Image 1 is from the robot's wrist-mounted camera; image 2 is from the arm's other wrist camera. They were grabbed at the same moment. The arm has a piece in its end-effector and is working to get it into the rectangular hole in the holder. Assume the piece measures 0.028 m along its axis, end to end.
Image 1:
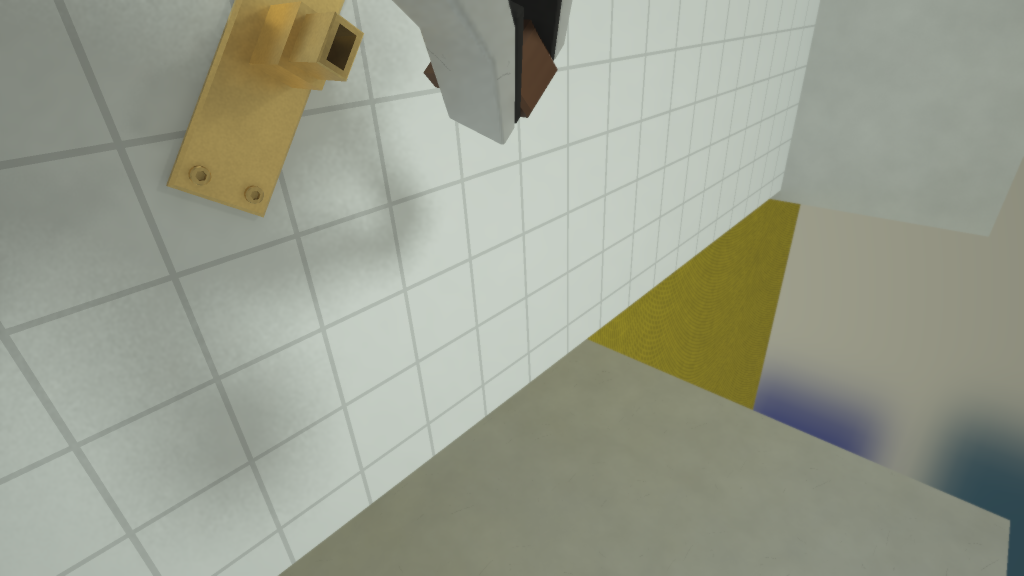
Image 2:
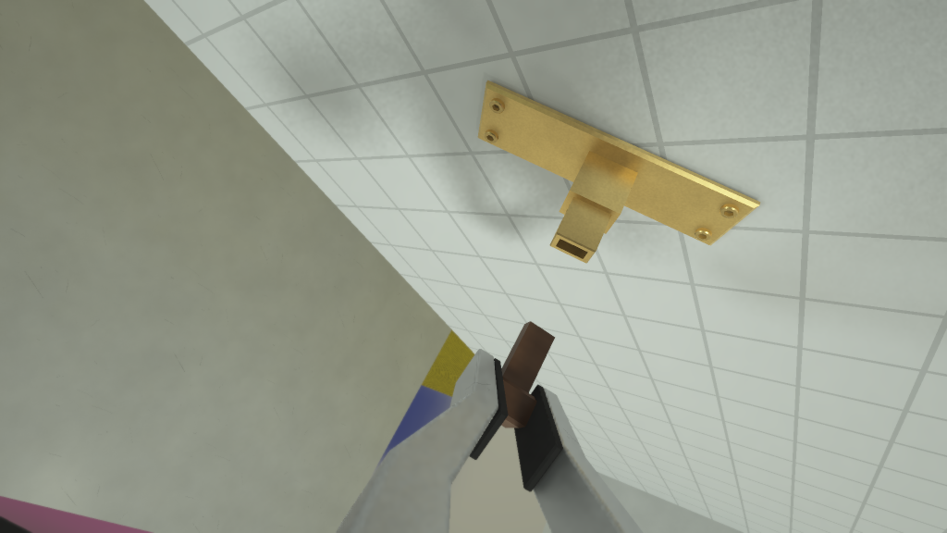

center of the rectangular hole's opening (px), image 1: [341, 47]
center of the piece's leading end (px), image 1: [439, 64]
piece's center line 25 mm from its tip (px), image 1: [520, 70]
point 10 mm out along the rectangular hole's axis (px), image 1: [365, 47]
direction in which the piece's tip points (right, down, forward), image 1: [-0.72, -0.31, 0.62]
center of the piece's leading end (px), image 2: [539, 330]
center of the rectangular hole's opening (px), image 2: [571, 249]
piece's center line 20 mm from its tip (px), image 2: [509, 390]
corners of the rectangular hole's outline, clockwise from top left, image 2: [559, 238], [588, 252], [582, 259], [555, 246]
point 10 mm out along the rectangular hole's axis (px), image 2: [559, 276]
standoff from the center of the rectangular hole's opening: 24 mm
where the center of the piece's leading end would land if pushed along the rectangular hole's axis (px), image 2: [568, 267]
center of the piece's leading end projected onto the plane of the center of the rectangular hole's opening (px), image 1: [379, 63]
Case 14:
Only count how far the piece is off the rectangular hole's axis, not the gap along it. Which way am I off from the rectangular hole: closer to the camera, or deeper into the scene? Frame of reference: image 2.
Deeper into the scene.
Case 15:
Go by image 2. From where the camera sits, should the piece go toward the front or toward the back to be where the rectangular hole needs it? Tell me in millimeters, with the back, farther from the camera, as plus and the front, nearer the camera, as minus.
-11 mm
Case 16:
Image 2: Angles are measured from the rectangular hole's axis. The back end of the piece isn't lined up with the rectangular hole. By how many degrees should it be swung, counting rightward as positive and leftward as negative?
+1.7°
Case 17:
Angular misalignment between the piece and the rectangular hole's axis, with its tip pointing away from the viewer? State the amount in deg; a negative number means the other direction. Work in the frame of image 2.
+0.6
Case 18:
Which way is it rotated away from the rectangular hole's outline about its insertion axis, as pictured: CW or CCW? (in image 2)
CW
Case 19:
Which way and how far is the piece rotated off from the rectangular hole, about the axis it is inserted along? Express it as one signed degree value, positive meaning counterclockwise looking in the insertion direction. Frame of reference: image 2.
-13.2°
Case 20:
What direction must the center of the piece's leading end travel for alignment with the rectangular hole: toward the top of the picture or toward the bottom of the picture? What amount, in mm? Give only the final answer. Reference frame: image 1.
up, 3 mm
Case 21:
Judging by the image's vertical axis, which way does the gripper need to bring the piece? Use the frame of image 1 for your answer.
Up
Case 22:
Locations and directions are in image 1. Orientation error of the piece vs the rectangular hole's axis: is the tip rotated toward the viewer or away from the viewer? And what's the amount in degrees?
away, 1.3°
